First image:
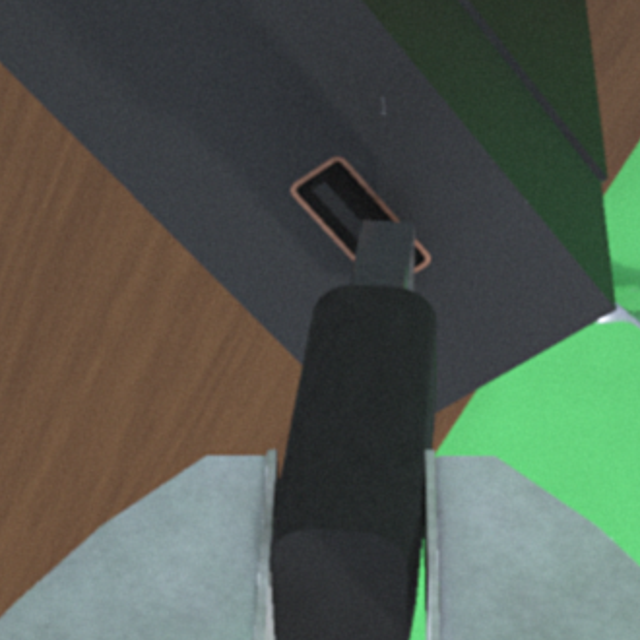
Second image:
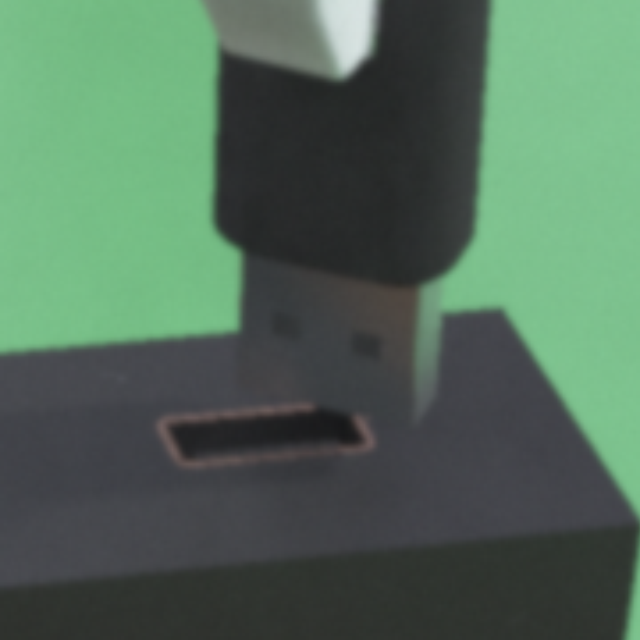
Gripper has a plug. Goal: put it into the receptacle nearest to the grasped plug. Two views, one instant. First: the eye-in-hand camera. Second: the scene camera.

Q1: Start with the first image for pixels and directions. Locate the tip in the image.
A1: (387, 280)
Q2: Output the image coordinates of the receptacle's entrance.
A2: (361, 224)
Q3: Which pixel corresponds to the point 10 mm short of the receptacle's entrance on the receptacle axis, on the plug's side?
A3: (357, 294)
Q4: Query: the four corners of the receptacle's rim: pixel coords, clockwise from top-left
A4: (292, 189), (338, 158), (428, 259), (383, 287)
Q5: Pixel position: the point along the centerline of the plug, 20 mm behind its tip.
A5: (366, 426)
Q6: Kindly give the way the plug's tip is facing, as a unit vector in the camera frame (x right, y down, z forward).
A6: [0.08, -0.67, 0.74]
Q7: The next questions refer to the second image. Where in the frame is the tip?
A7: (335, 392)
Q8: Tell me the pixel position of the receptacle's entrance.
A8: (265, 434)
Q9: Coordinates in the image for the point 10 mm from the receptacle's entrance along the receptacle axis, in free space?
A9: (278, 300)
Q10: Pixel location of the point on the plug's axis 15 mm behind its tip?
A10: (345, 192)
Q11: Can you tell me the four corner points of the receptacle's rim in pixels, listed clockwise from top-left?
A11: (161, 422), (346, 405), (370, 446), (183, 464)
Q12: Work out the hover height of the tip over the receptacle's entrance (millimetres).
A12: 3.0
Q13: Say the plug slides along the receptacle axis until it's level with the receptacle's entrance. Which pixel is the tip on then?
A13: (331, 431)
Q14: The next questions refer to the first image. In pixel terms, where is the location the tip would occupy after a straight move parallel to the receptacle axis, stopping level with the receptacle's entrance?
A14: (388, 260)
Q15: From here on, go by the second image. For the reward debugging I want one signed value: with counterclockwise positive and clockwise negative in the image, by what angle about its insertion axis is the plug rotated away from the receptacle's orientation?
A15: -38°
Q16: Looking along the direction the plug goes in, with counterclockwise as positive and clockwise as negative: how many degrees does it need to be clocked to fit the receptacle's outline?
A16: 38°
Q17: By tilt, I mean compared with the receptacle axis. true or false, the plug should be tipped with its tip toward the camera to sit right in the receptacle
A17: true
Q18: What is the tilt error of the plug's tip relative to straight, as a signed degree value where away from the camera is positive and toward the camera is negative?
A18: +3°
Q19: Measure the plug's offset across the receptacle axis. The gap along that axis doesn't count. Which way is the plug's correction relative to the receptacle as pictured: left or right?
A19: Left
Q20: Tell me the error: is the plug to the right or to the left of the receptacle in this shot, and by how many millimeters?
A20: To the right, 4.1 millimeters
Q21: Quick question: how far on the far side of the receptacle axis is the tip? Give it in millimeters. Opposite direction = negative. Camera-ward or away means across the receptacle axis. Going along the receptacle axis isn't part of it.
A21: 1.1
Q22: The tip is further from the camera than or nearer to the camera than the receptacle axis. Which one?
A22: further
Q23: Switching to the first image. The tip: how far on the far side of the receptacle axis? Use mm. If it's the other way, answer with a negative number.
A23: 3.5
